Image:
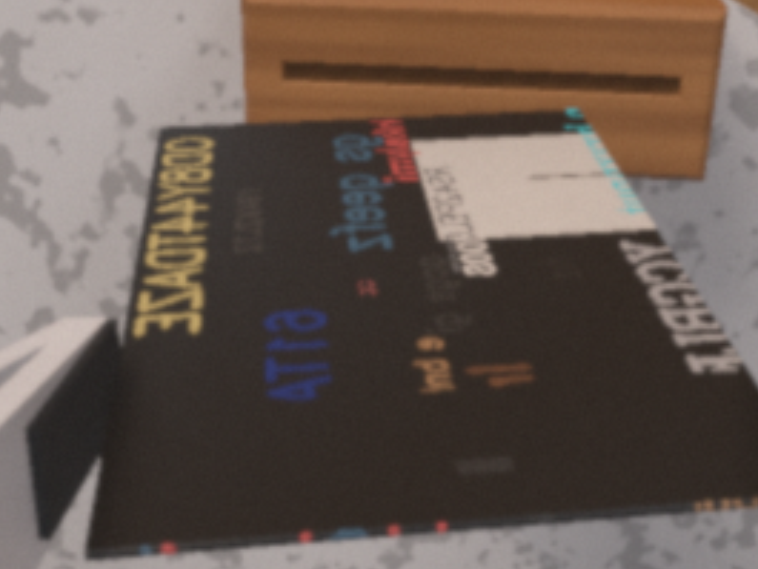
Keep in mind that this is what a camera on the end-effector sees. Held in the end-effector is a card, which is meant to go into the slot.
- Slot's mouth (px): [482, 79]
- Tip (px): [373, 120]
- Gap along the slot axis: 17 mm
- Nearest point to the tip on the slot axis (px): [484, 119]
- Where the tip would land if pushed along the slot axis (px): [379, 81]
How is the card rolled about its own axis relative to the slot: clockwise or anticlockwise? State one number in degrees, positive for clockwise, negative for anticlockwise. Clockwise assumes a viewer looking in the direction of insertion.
-2
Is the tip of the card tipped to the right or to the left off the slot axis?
Left
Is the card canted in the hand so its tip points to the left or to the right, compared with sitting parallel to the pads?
Left
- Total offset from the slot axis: 14 mm
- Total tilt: 8 degrees
